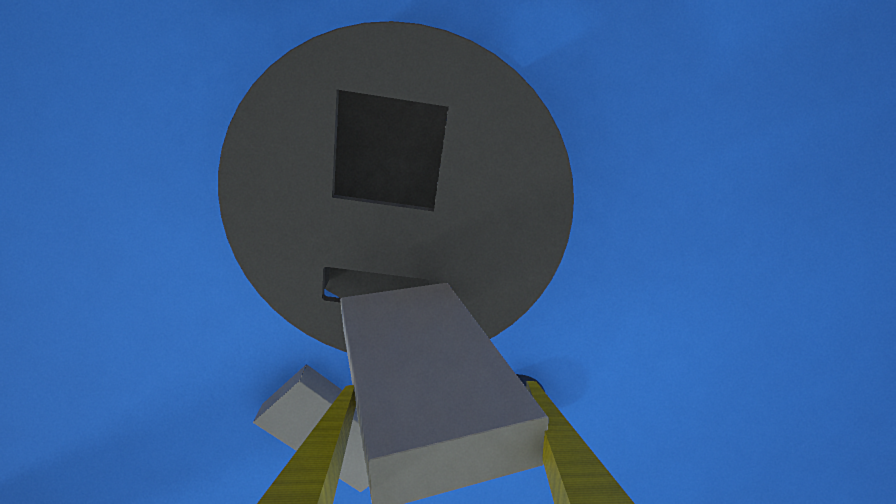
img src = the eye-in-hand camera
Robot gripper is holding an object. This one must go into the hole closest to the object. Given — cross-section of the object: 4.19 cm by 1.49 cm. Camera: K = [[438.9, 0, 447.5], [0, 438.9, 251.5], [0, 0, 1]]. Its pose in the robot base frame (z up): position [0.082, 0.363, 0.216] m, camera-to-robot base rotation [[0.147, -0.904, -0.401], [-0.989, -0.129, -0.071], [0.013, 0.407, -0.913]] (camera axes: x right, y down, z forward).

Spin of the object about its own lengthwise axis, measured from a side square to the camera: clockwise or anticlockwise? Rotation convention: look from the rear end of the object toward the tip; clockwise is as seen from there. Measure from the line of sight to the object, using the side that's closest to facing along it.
clockwise

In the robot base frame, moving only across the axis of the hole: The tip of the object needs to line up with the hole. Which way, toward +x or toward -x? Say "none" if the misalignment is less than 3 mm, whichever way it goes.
none

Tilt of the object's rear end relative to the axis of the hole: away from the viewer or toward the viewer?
toward

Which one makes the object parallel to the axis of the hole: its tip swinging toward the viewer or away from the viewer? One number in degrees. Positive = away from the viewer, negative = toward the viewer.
-8.0

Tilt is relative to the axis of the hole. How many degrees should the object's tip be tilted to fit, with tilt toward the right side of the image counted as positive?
14.8°

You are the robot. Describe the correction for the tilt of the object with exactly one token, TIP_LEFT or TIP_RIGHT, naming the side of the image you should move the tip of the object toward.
TIP_RIGHT

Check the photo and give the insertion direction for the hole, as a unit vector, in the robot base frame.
[0.00, 0.00, -1.00]

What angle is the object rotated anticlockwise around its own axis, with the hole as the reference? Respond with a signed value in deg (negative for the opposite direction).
8.9

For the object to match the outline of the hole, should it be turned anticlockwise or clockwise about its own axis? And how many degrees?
8.9 deg clockwise

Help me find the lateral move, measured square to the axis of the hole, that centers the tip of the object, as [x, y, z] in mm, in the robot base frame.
[-0.1, 9.9, 0.0]

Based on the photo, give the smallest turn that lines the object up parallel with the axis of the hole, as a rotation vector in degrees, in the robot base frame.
[-16, -6, 0]

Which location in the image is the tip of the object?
[397, 307]

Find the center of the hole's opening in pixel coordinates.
[375, 290]

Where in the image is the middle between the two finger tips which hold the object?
[441, 390]

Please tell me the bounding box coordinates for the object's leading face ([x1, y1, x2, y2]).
[339, 282, 448, 332]

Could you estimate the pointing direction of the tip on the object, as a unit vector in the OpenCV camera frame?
[-0.29, -0.33, 0.90]

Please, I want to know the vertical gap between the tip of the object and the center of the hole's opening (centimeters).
1.1

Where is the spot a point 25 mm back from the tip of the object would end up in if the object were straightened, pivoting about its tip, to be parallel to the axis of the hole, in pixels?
[390, 345]

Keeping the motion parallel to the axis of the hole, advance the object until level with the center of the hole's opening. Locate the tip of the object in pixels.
[399, 292]

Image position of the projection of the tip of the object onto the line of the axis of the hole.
[371, 304]
